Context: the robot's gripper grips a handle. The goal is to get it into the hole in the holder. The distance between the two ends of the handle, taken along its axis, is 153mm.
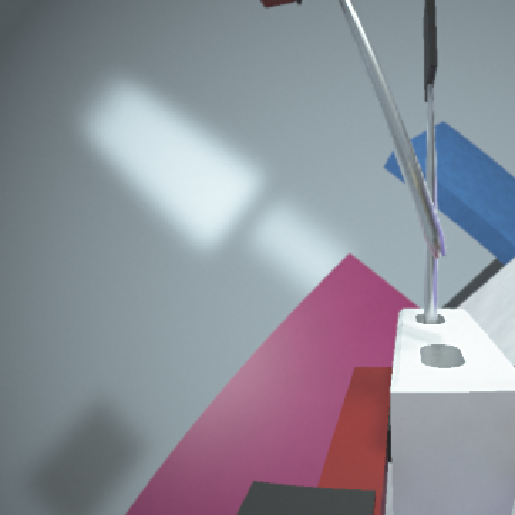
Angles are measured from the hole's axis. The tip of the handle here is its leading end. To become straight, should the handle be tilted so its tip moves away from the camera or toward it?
It should be tilted so its tip moves away from the camera.
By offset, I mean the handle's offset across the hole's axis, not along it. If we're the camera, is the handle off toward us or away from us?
away from us
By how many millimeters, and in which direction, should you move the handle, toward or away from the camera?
5.3 mm toward the camera
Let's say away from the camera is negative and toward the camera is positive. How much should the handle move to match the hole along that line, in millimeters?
+5.3 mm
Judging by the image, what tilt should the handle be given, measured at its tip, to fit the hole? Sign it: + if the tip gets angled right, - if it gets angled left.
-19°
